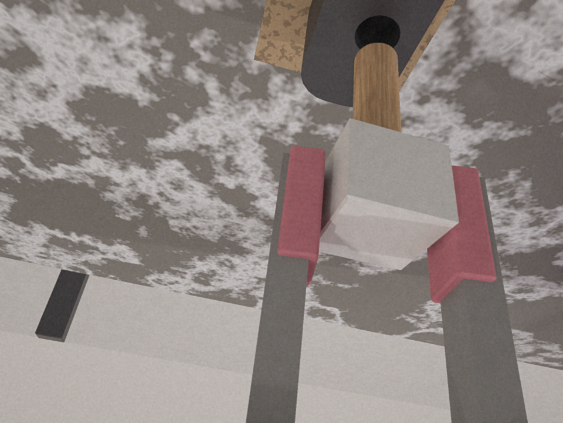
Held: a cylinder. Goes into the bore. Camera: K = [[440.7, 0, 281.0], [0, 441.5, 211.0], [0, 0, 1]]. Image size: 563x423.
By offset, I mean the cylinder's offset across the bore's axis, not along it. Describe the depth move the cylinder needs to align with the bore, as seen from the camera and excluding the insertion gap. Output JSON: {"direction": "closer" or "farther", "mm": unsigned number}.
{"direction": "closer", "mm": 1.3}
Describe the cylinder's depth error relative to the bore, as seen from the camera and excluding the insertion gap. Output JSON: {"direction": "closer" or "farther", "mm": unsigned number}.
{"direction": "farther", "mm": 1.3}
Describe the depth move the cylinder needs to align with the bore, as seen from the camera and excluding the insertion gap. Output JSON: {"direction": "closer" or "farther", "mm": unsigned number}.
{"direction": "closer", "mm": 1.3}
